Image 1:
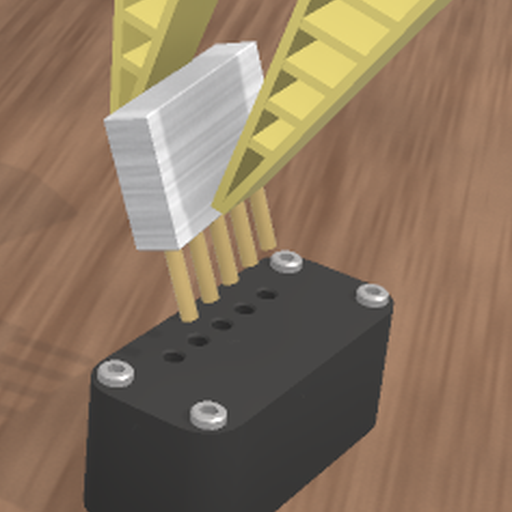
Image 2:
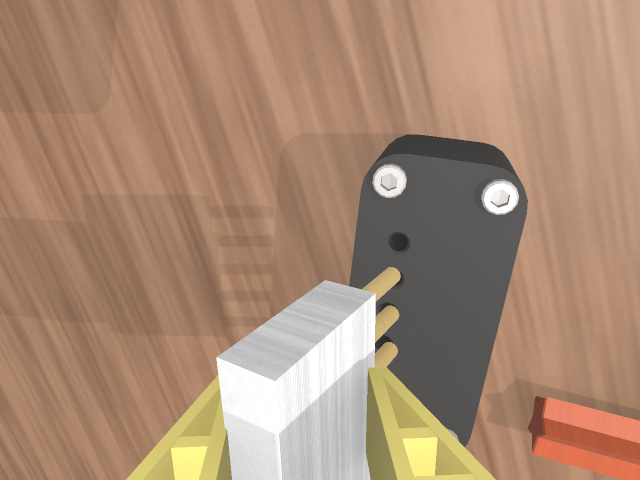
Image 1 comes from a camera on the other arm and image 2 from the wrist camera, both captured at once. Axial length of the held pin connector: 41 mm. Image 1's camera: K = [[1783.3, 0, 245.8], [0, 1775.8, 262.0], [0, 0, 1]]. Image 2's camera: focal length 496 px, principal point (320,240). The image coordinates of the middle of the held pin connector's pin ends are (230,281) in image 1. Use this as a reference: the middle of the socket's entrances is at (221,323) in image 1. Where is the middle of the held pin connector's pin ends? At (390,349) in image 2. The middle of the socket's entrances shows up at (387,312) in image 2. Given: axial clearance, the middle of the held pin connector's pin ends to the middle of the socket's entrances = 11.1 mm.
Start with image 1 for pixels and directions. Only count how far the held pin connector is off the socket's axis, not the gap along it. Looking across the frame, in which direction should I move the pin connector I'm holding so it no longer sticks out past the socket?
To the left.
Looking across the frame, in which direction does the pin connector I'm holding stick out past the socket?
To the right.
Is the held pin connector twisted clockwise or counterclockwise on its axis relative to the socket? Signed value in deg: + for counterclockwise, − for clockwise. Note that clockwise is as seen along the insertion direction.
+6
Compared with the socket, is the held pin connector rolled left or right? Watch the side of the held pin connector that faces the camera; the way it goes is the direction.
right
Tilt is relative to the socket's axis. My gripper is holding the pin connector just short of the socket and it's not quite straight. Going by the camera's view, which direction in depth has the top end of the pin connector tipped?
Away from the camera
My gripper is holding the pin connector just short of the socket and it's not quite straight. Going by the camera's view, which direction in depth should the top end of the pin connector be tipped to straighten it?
Toward the camera
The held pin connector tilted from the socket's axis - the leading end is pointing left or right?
right
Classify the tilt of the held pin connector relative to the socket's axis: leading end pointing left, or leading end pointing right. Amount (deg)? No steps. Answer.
18° right
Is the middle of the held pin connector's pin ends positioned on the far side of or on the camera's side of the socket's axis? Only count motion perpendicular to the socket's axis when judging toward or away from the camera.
camera's side
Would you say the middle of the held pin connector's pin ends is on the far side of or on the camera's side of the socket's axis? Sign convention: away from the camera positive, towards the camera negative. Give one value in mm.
-2.8
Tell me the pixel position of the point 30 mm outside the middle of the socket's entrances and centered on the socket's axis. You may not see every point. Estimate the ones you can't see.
(235,185)
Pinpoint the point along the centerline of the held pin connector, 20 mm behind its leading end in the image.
(207,183)
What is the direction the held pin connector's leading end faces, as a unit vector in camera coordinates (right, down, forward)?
[0.21, 0.91, 0.36]
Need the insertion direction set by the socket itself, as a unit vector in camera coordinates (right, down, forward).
[-0.09, 0.88, 0.47]
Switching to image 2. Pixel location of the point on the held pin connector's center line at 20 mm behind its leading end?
(337,408)
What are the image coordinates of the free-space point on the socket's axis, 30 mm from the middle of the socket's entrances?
(364,398)
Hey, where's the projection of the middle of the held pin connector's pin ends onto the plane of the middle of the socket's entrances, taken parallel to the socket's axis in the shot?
(396,322)
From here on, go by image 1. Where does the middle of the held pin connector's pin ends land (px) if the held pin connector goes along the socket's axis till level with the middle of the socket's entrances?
(225,331)
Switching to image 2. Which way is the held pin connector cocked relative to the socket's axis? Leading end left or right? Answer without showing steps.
right
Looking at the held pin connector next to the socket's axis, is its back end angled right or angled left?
left
